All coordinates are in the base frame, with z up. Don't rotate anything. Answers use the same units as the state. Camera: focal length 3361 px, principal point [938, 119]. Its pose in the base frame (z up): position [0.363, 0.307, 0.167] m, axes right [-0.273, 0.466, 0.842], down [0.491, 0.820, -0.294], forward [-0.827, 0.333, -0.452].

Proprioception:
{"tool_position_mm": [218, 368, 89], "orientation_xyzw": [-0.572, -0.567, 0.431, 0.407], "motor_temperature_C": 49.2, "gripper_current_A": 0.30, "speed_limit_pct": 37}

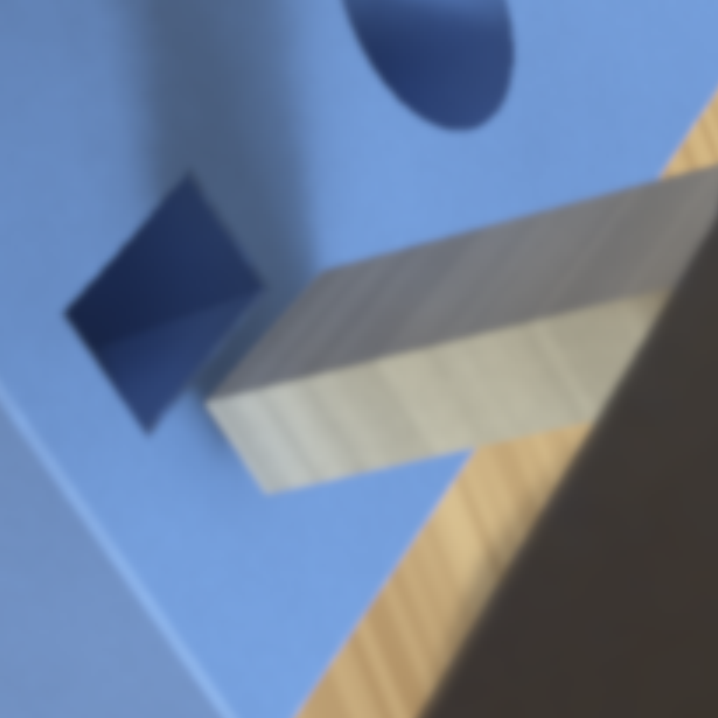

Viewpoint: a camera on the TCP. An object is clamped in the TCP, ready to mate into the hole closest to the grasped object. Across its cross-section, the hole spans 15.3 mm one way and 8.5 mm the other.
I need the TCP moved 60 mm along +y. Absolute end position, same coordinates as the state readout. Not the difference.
[218, 428, 89]
